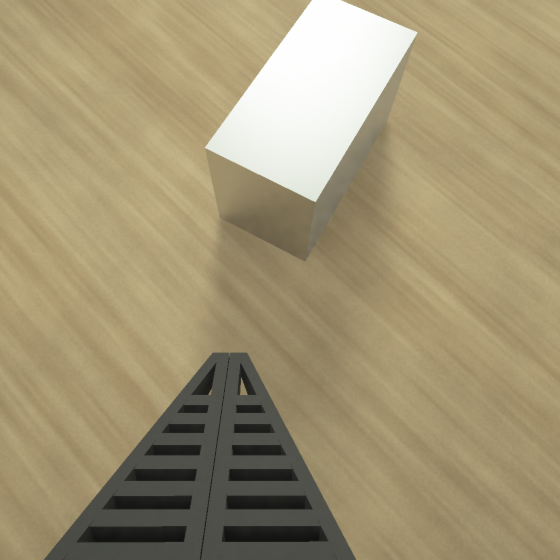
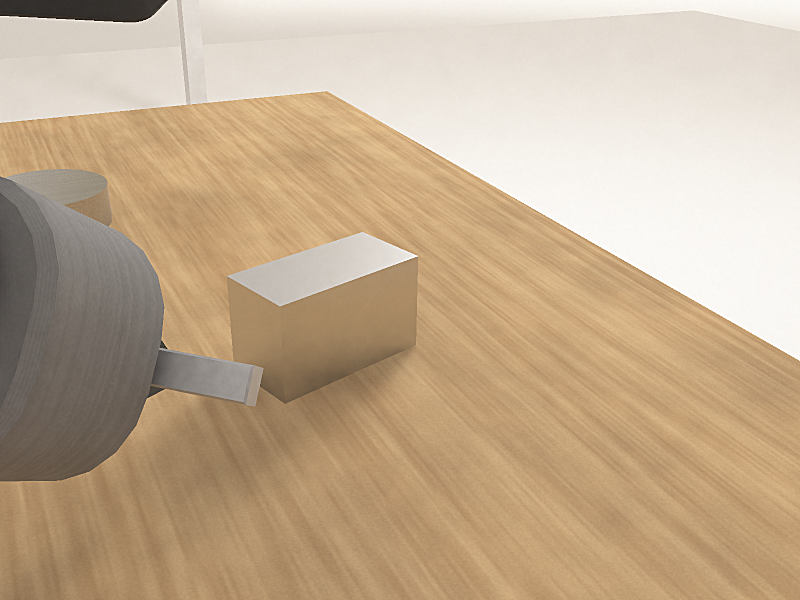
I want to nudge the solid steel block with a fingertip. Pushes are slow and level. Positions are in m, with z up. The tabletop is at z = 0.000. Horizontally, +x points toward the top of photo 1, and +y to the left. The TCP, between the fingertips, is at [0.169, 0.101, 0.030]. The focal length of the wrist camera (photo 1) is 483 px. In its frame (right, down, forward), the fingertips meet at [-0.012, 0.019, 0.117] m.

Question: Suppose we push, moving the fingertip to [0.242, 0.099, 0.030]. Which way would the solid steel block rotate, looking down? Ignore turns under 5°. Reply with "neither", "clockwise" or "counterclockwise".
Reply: clockwise

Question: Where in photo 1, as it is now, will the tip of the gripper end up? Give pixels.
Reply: [248, 110]

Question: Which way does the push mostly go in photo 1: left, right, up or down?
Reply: up

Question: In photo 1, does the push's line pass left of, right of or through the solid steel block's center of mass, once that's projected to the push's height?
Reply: Left of it

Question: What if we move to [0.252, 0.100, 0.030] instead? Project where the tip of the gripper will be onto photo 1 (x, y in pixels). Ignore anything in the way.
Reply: [244, 83]
